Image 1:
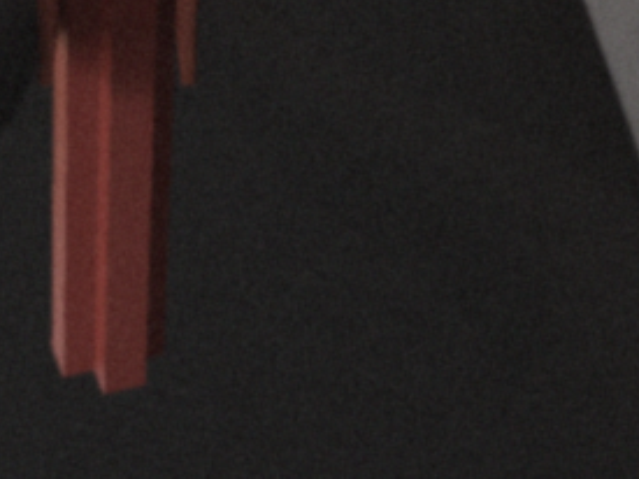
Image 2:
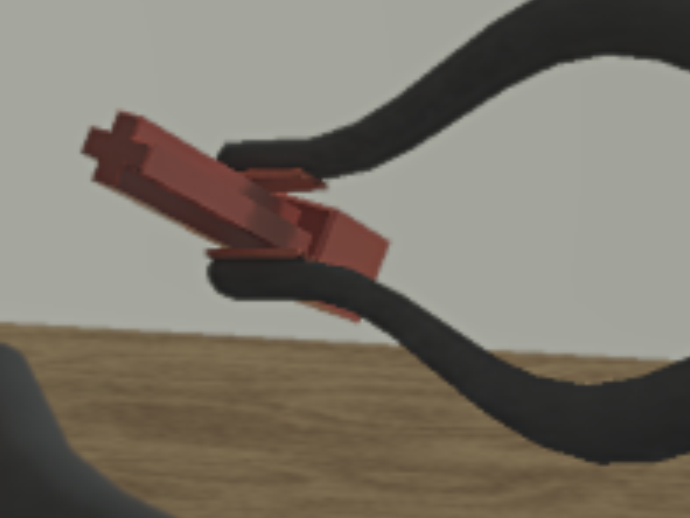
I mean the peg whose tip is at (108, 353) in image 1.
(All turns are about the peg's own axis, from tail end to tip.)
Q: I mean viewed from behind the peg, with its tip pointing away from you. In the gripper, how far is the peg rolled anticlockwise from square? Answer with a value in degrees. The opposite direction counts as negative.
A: 17.8
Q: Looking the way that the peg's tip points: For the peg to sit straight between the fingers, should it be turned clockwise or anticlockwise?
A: clockwise
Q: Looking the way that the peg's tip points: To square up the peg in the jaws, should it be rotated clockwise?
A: yes
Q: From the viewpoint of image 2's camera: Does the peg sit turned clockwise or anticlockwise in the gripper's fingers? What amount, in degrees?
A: clockwise, 17.8 deg
